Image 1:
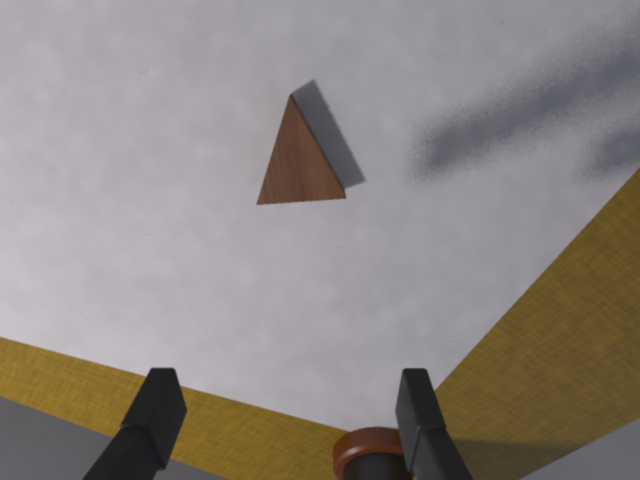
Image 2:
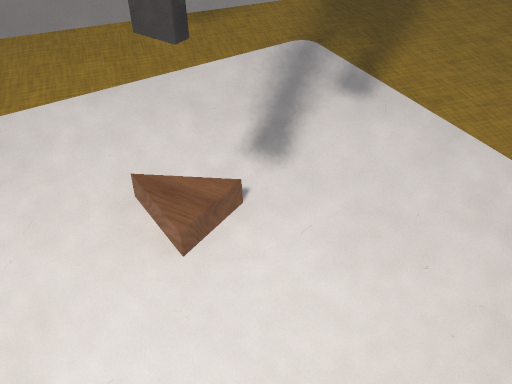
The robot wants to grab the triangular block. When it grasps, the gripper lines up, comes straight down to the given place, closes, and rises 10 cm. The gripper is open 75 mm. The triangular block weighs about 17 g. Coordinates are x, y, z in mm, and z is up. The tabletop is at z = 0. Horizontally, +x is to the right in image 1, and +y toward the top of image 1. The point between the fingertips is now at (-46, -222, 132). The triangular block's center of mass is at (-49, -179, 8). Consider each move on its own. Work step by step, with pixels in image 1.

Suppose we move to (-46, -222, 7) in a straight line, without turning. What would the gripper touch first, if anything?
Path of the gripper's tip: (290, 390) to (304, 228)
Height above the table: 132 mm to 7 mm
Nothing is in the way.
Answer: Nothing

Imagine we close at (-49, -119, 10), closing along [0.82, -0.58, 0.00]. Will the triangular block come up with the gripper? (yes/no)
Open fingertips: (229, 2) and (351, 98)
Their height above the table: 10 mm
Way in: clear.
Between the pads: nothing. They close 8 mm to the side of it.
Answer: no
